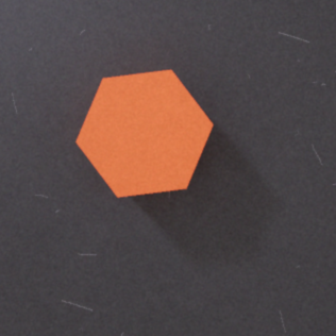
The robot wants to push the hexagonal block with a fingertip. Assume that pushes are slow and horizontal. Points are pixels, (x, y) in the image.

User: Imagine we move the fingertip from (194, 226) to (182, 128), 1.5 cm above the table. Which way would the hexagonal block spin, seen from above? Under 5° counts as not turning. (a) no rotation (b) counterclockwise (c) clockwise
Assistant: b
